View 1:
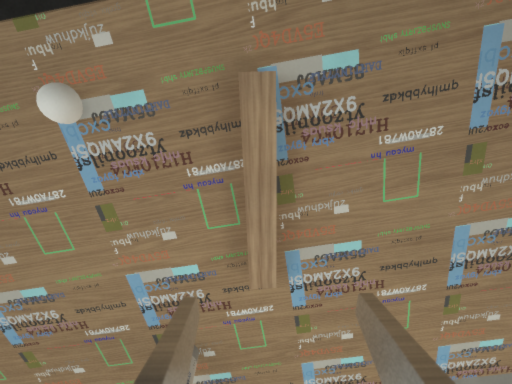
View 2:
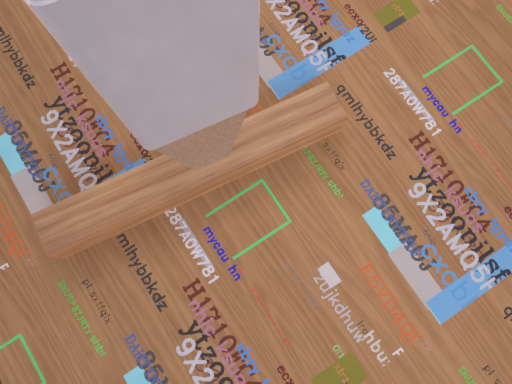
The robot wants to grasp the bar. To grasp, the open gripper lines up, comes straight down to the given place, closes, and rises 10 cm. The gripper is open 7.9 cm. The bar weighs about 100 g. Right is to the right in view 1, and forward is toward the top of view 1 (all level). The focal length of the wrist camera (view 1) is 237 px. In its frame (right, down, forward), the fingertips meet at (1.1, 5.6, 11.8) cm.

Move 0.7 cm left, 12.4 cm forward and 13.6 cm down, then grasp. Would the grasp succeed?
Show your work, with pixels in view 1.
Open fingertips: (212, 67) and (304, 65)
Their height above the table: 0.9 cm
Way in: clear.
The fingers overlap it by 1.7 cm from their tips.
Width at the pads: 2.9 cm
Once gripped, the pads press on it head-on.
Weight: about 100 g
Center of mass: (260, 193), 10.9 cm horizontally from the middle of where it's gripped
The pads can hold that.
Answer: Yes.

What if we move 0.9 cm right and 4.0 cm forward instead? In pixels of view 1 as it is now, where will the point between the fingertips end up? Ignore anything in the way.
(300, 234)

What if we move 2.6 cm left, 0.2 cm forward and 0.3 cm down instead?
(225, 297)

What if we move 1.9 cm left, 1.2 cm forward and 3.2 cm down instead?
(242, 248)
